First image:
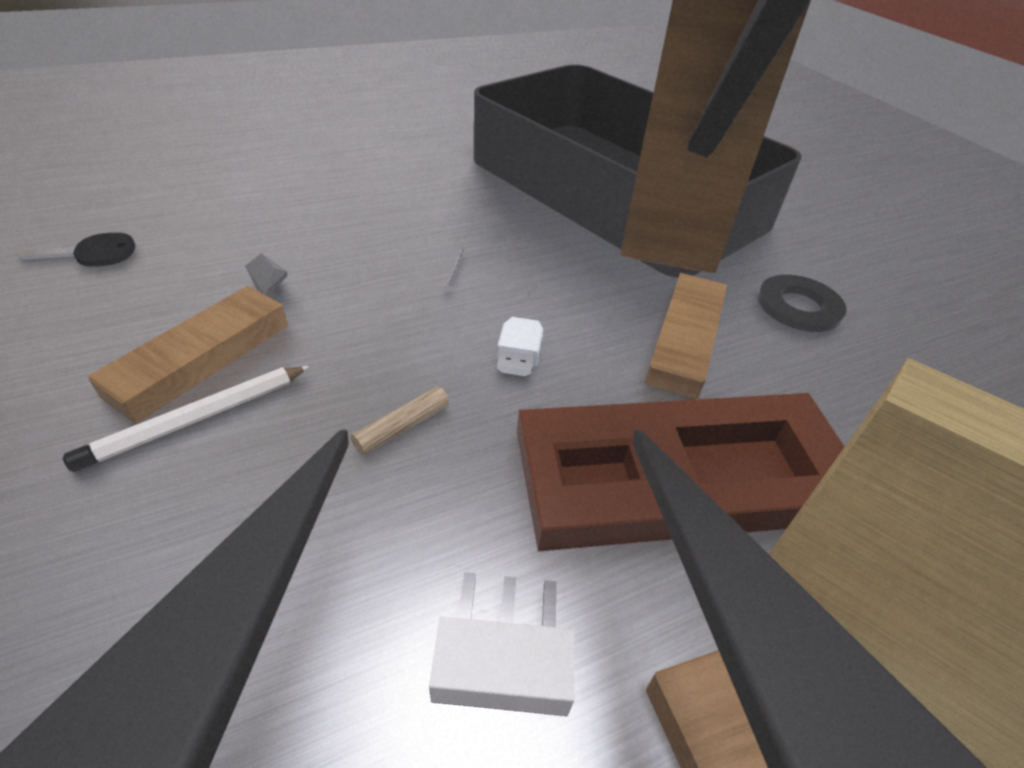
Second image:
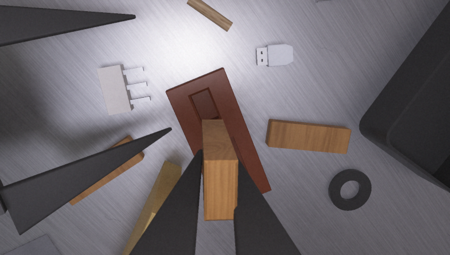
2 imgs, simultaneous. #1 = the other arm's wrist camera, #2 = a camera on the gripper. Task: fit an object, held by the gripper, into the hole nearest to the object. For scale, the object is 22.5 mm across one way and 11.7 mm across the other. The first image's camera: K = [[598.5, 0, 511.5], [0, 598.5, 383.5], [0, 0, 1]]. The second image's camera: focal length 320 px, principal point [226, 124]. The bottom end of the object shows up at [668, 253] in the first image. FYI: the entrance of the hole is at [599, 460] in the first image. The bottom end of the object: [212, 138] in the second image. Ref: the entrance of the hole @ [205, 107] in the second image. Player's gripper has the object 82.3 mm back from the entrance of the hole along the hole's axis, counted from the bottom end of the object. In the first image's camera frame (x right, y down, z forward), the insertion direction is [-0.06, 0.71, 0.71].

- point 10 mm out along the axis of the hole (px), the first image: [604, 442]
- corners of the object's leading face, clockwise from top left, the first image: [628, 235], [712, 251], [710, 273], [623, 257]
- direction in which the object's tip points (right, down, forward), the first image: [-0.05, 0.70, 0.72]
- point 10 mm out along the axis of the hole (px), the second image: [205, 110]
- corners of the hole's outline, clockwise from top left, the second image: [190, 96], [207, 89], [219, 118], [202, 125]
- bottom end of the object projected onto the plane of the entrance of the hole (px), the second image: [206, 112]
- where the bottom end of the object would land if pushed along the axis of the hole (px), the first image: [610, 461]
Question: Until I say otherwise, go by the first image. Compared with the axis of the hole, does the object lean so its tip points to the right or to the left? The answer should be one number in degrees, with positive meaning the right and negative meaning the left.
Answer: 0
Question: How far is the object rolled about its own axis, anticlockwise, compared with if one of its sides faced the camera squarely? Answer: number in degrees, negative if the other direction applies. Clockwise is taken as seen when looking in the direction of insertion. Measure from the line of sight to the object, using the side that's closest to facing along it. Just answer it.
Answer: +4
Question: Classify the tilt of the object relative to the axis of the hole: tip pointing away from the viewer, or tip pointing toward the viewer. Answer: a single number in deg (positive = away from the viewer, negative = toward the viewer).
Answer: +1
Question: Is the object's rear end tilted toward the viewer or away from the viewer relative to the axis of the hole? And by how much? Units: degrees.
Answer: toward, 1°
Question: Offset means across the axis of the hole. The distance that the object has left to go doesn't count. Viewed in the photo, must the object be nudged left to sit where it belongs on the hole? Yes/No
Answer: Yes
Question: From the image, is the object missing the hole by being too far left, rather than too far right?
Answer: No
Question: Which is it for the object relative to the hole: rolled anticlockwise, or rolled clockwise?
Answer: clockwise
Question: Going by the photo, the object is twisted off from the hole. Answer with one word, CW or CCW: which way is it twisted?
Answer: CW
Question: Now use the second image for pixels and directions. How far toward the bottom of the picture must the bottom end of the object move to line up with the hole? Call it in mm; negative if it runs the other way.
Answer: -3.6
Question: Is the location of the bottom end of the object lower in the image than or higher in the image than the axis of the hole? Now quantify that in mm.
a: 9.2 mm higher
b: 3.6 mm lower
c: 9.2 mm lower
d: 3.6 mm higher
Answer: b
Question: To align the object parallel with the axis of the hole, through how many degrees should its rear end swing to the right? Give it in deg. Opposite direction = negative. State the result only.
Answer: +1
